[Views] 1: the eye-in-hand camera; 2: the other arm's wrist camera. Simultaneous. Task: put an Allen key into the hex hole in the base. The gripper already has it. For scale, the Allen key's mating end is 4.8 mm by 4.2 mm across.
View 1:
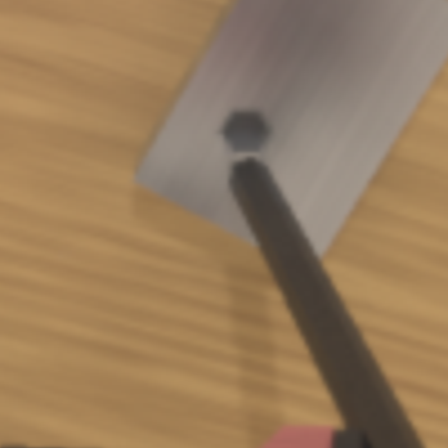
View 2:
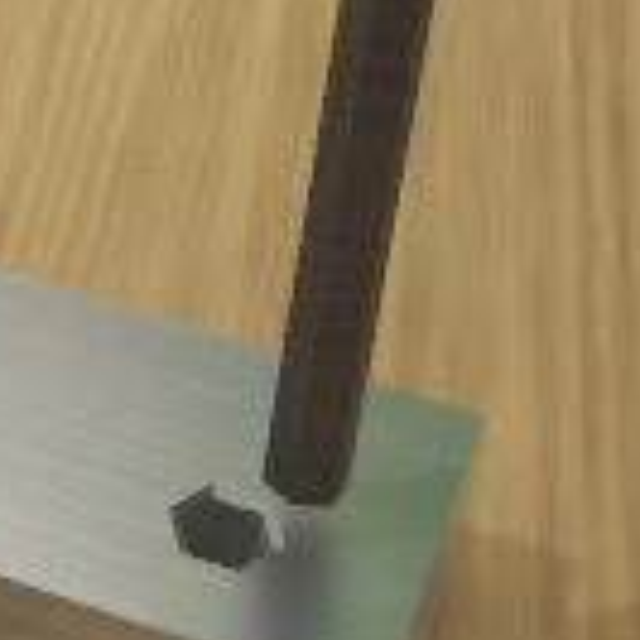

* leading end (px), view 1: [247, 175]
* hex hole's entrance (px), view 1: [245, 134]
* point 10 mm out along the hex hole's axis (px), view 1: [247, 157]
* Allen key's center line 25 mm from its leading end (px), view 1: [290, 257]
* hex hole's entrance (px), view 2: [226, 527]
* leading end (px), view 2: [304, 486]
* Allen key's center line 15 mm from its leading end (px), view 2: [345, 246]
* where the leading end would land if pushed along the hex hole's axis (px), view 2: [298, 520]
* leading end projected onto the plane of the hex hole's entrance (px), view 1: [247, 169]
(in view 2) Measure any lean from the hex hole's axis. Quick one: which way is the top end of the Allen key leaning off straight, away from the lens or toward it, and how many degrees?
Away from the lens, 9°
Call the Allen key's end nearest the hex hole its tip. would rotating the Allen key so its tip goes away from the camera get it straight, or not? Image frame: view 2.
yes
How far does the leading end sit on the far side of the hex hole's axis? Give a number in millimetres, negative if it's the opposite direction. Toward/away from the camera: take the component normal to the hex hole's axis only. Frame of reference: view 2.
2
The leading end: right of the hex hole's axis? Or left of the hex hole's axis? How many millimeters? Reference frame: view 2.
4 mm right
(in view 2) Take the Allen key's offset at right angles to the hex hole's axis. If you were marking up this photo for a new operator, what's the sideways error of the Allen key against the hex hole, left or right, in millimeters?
Right, 4 mm
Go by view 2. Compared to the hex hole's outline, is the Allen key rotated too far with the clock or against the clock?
against
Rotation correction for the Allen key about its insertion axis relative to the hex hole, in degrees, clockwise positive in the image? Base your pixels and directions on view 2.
+23
